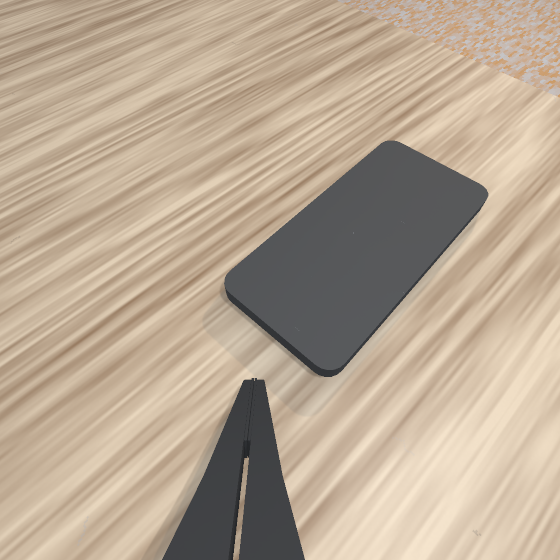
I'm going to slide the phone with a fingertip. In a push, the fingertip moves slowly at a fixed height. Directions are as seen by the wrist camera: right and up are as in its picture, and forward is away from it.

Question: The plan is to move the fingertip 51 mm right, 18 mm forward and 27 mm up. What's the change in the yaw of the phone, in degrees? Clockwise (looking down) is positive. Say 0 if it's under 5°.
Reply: -15

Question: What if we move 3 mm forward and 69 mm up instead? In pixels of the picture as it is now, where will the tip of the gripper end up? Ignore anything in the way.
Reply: [254, 217]

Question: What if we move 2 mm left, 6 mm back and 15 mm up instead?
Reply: [249, 351]

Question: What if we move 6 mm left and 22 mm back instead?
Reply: [233, 401]

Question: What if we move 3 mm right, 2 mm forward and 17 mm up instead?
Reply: [262, 342]

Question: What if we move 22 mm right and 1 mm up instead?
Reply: [307, 383]

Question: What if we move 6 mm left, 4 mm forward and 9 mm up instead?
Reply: [241, 360]
